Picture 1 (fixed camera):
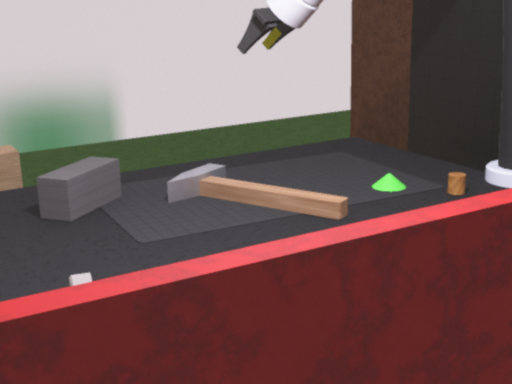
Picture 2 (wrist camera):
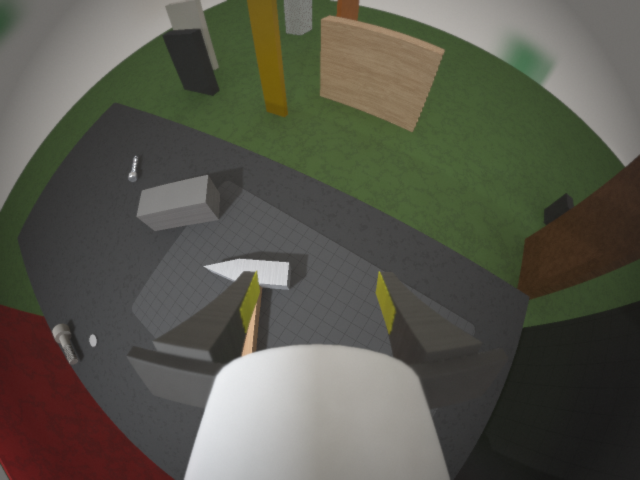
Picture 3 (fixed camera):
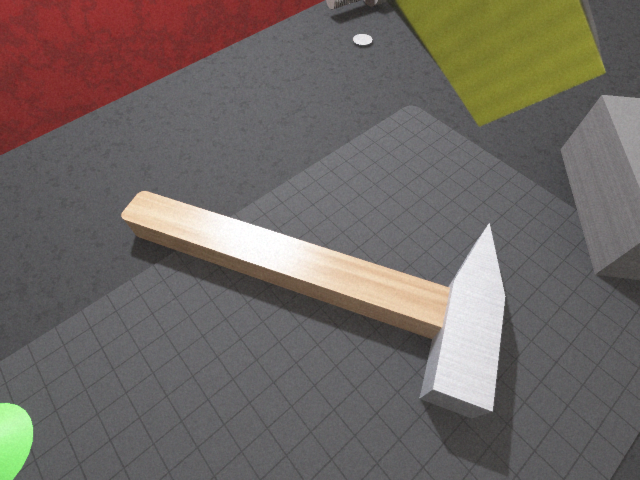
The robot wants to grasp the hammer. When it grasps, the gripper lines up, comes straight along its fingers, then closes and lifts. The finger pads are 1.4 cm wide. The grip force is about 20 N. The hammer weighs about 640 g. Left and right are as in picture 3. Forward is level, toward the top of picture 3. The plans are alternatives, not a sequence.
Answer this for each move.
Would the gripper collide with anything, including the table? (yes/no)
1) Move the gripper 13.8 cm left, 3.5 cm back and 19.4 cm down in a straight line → yes
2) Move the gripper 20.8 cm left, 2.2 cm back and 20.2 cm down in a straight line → yes
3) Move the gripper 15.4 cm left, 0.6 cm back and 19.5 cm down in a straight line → yes
